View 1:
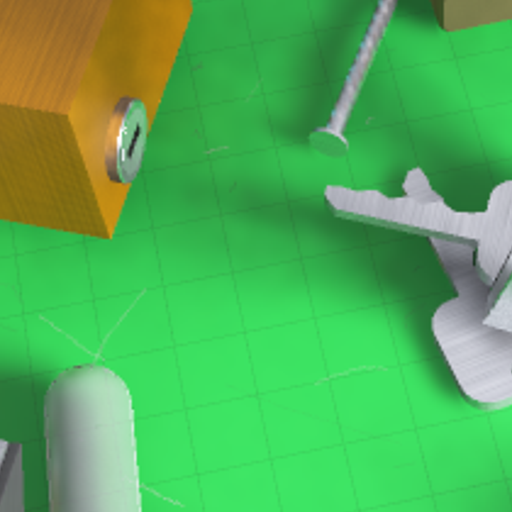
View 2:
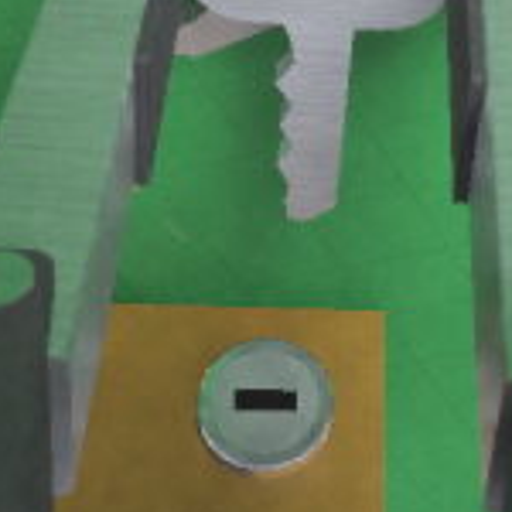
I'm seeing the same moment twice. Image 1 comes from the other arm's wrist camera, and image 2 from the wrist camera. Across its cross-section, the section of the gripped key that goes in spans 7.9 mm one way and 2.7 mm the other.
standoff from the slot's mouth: 42 mm
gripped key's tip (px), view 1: (325, 193)
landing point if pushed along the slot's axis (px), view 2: (285, 378)
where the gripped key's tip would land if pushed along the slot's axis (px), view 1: (132, 159)
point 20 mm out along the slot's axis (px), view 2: (270, 326)
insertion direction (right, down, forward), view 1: [-0.98, -0.19, 0.11]
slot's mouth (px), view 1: (133, 141)
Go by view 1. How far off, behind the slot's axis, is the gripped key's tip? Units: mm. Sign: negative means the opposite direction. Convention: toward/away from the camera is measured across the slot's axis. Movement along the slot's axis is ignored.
1
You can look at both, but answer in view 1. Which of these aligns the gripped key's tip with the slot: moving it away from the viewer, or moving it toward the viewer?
toward
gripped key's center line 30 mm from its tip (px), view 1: (467, 225)
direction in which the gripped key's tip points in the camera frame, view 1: [-0.97, -0.22, 0.04]
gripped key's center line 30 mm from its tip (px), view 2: (313, 33)
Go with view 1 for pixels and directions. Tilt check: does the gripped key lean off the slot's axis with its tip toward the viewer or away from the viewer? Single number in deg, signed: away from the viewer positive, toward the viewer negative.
-4
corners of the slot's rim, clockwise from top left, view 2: (234, 388), (297, 390), (296, 412), (233, 410)
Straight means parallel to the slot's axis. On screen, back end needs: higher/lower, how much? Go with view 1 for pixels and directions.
Higher, 2°
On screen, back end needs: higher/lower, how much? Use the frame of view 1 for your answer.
Higher, 2°
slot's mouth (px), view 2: (265, 400)
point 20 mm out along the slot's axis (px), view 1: (225, 158)
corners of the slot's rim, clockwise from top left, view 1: (138, 121), (140, 130), (129, 161), (126, 153)
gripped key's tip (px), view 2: (299, 209)
